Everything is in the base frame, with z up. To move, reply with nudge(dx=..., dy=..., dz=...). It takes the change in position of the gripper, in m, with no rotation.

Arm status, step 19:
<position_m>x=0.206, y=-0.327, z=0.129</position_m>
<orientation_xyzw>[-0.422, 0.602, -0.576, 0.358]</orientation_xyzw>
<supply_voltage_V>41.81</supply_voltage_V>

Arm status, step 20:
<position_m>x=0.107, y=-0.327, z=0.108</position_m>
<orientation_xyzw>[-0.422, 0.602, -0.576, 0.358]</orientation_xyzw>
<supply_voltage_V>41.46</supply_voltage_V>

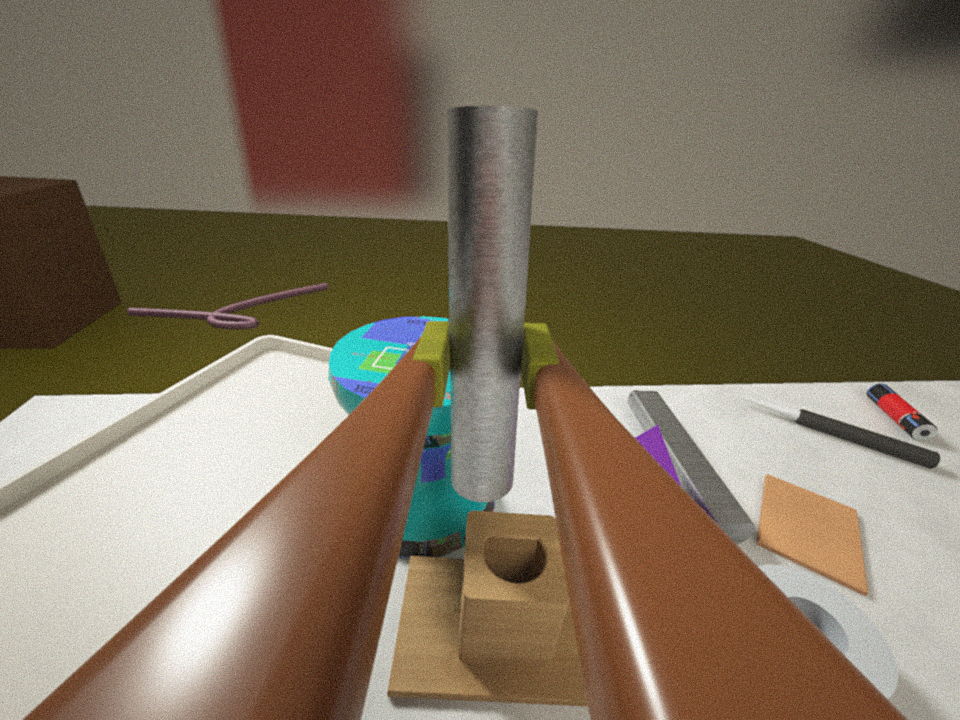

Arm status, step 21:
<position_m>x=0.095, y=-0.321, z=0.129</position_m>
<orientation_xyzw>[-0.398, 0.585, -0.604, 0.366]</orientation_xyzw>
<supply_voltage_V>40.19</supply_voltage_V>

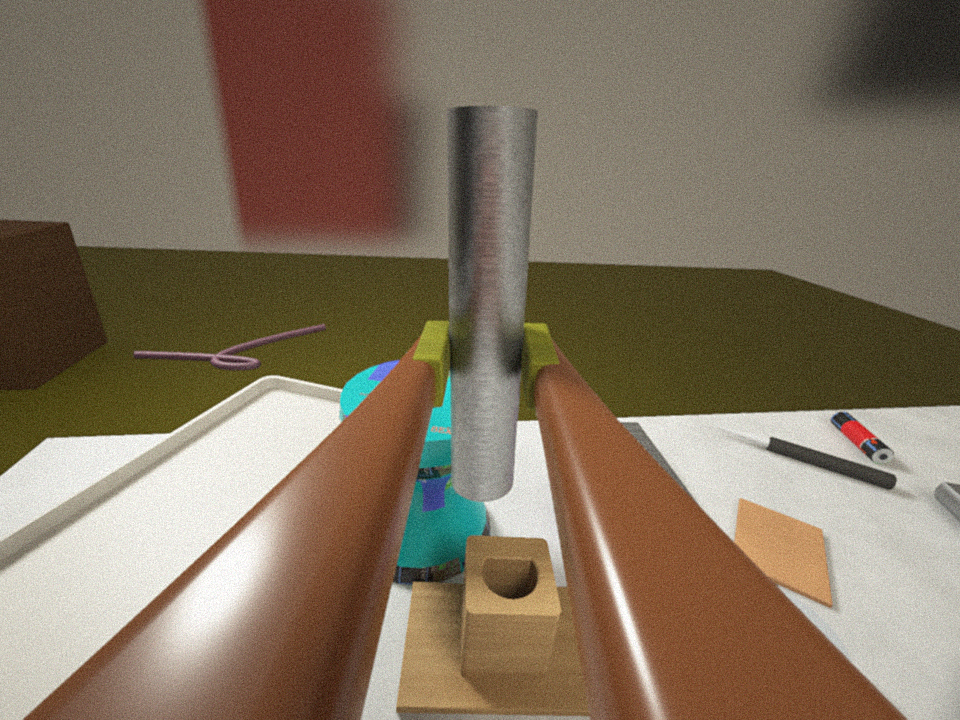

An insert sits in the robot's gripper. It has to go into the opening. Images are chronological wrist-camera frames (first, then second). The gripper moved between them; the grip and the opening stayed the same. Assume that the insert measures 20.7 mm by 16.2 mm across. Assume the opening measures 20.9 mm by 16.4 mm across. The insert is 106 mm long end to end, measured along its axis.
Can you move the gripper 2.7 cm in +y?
nudge(dx=0.000, dy=0.027, dz=0.000)
